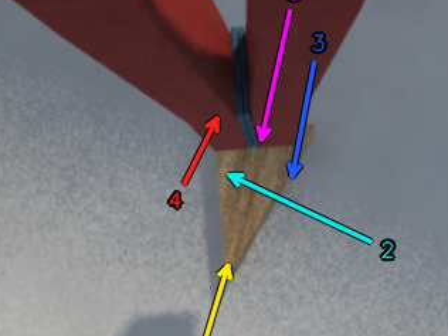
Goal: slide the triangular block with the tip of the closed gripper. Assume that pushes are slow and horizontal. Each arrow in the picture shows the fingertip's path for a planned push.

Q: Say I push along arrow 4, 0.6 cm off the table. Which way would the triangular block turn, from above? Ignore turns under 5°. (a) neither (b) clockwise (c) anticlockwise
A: b
